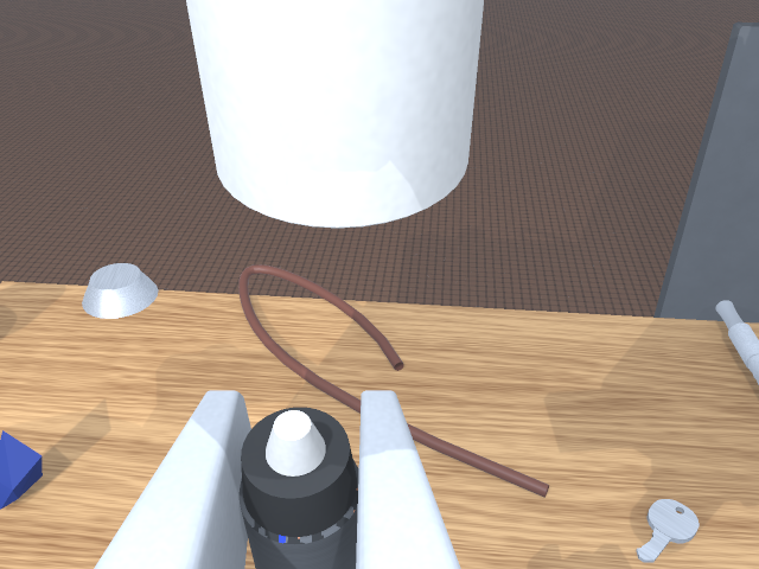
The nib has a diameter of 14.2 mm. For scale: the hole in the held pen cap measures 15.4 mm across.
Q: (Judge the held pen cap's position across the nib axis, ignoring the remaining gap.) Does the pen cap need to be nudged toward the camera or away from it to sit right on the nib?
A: Away from it
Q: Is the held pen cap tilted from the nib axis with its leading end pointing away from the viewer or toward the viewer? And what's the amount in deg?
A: 0 degrees
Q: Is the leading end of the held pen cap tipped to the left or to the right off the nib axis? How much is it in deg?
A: 0 degrees
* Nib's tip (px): (292, 425)
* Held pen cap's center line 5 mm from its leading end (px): (340, 91)
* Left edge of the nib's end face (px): (273, 427)
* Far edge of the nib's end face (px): (291, 410)
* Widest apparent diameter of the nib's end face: 38 px
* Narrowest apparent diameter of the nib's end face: 30 px
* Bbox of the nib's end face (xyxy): [273, 410, 311, 440]
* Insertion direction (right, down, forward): [0.00, 0.74, 0.67]
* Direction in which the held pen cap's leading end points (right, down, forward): [0.00, 0.74, 0.67]
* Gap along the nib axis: 38 mm
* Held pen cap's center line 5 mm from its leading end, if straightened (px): (340, 91)
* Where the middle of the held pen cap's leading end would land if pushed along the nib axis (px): (354, 453)
